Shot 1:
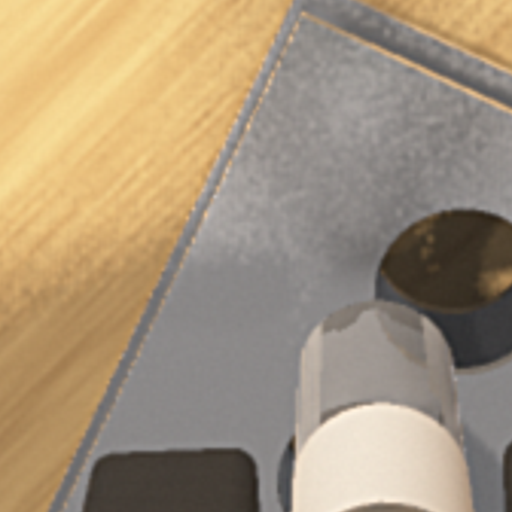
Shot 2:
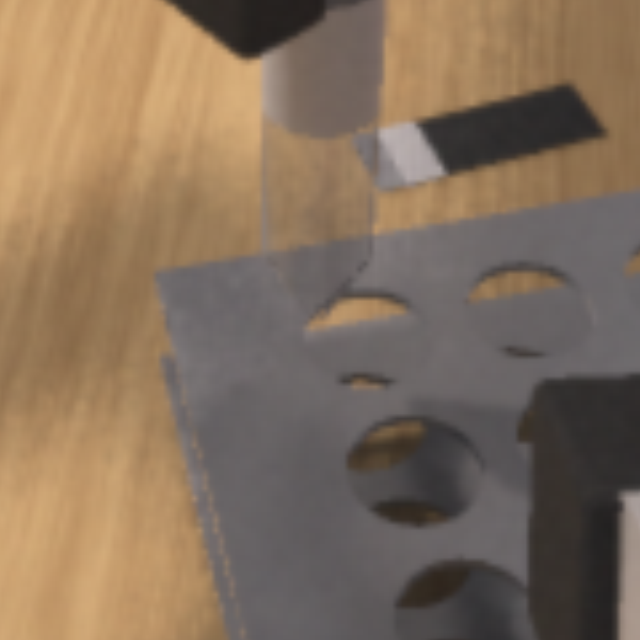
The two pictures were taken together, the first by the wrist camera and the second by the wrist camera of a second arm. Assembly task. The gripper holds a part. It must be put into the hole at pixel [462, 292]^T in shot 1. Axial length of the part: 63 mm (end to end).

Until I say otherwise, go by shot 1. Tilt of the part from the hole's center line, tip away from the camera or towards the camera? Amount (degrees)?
0.0°
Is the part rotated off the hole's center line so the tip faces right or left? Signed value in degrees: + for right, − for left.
0.0
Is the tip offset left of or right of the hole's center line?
left
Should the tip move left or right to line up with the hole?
right
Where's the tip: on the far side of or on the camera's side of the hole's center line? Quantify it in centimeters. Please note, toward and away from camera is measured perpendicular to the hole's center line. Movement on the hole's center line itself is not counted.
camera's side, 0.12 cm
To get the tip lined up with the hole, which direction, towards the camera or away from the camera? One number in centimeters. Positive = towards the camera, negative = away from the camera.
-0.12
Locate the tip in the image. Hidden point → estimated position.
(373, 326)
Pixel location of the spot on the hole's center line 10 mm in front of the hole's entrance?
(468, 334)
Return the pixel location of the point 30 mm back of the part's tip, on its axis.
(380, 480)
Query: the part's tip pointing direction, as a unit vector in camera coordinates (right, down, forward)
[0.01, -0.29, 0.96]
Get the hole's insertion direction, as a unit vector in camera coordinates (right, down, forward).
[0.01, -0.29, 0.96]
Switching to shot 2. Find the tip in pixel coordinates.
(316, 310)
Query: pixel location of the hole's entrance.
(368, 337)
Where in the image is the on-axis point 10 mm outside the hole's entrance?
(371, 277)
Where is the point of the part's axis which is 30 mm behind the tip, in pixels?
(320, 104)
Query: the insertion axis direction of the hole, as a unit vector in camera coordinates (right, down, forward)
[0.04, 0.70, 0.72]
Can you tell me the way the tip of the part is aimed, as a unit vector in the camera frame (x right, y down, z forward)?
[0.04, 0.70, 0.72]
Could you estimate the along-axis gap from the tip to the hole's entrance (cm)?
0.94 cm
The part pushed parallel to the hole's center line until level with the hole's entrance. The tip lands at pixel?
(314, 366)
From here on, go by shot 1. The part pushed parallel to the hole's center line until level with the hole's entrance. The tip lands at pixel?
(372, 287)
